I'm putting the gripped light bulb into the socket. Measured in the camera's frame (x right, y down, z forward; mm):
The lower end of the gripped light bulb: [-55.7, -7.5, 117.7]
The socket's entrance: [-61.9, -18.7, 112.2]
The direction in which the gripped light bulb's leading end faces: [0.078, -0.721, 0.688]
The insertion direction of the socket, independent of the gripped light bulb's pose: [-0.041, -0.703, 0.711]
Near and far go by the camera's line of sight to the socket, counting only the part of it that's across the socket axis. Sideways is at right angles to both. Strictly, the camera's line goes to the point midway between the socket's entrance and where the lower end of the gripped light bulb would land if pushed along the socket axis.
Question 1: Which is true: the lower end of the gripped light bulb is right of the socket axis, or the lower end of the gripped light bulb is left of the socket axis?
right
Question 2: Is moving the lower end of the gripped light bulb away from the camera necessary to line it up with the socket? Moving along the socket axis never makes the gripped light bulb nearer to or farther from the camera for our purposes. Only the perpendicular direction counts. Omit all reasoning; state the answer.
no
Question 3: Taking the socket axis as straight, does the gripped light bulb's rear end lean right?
no
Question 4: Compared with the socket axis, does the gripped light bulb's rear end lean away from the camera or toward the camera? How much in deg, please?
away, 5°
